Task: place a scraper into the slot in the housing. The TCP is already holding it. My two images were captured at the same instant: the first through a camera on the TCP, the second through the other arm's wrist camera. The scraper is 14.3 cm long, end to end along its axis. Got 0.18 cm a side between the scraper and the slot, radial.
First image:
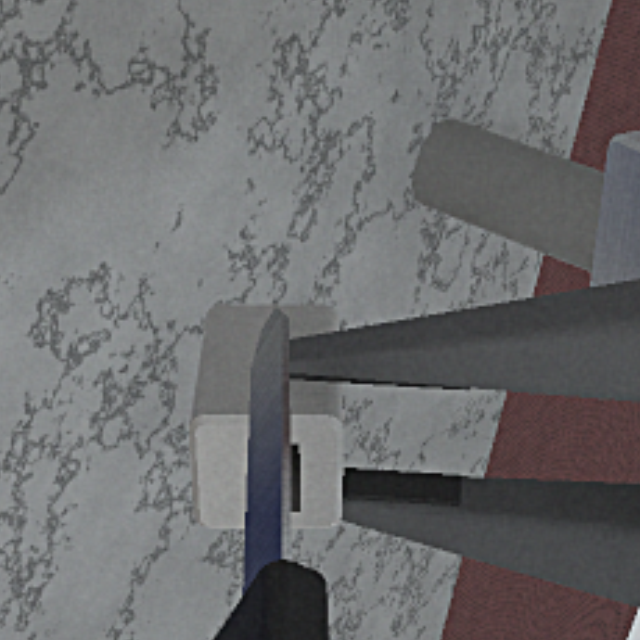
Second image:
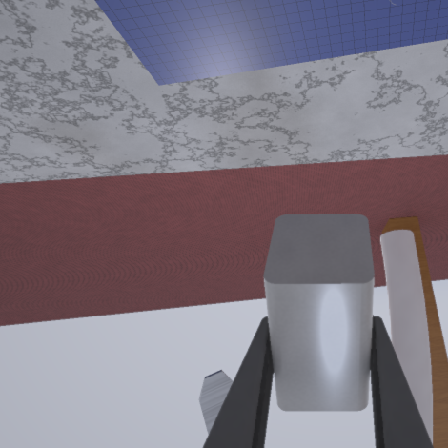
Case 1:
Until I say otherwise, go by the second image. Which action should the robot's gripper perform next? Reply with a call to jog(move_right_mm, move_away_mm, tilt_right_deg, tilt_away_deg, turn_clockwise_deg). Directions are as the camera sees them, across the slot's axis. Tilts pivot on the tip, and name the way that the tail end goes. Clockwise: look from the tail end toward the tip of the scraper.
jog(30.5, -9.6, -2, 2, -29)
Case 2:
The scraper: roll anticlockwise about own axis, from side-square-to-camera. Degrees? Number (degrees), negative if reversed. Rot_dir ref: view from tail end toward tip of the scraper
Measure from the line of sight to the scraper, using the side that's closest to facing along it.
-5
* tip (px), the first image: (270,318)
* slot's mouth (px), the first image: (286,478)
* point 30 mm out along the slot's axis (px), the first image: (283,583)
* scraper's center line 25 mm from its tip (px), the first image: (269,399)
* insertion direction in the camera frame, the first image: [-0.02, -0.55, 0.83]
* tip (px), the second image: (213,373)
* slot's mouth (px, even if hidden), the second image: (324,380)
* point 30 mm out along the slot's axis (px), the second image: (326,444)
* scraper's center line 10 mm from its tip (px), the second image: (218,397)
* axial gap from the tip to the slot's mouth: 0.2 mm
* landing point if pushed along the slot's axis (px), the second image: (213,373)
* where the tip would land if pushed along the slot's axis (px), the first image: (270,318)
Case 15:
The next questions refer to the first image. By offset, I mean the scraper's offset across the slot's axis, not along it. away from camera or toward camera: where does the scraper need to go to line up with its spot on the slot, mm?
away from camera, 31.7 mm
